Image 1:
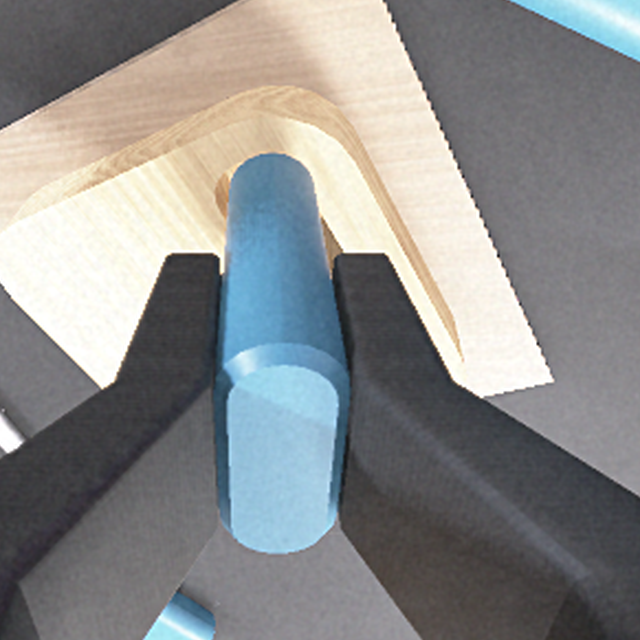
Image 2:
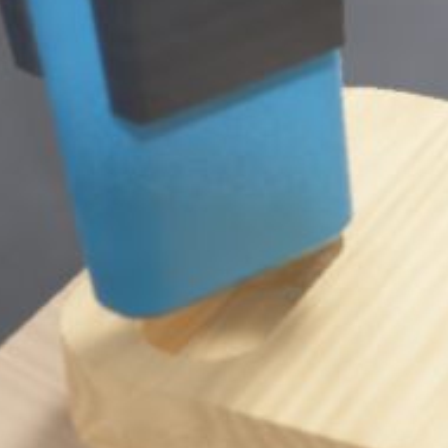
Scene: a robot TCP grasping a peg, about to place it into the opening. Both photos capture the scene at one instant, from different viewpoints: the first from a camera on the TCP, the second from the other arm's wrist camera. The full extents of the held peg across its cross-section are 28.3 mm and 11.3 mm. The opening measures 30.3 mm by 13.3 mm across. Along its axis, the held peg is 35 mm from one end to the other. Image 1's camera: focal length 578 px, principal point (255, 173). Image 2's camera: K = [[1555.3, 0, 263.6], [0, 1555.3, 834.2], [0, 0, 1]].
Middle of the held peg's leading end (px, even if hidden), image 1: (270, 238)
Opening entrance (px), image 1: (288, 241)
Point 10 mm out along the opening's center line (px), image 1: (283, 289)
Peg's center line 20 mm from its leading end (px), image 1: (275, 344)
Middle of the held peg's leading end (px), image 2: (227, 264)
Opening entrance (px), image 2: (244, 280)
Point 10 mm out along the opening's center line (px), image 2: (243, 184)
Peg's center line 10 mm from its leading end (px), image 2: (211, 160)
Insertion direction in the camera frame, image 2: [0.00, 0.66, 0.75]
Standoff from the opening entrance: 4 mm
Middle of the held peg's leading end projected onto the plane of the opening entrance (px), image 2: (228, 301)
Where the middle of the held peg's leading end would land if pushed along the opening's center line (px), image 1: (273, 221)
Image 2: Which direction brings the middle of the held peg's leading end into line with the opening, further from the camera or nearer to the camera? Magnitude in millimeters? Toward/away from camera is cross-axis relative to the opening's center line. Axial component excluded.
4 mm further
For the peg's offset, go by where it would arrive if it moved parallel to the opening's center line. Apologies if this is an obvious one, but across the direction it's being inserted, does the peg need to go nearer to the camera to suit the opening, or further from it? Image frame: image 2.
further
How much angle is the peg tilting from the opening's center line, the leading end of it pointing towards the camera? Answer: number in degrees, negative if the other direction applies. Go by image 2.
3.6
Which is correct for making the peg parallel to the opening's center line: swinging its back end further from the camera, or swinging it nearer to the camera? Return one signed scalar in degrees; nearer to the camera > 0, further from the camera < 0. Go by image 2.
3.6
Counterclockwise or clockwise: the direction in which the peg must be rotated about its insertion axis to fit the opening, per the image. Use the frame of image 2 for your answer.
counterclockwise
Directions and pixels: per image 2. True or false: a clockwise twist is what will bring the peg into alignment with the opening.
False
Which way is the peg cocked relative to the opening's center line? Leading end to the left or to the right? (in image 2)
Right
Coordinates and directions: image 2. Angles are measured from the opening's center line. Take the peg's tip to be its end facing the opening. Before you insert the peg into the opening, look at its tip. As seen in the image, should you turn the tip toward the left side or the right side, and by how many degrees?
The left side, 7.3 degrees
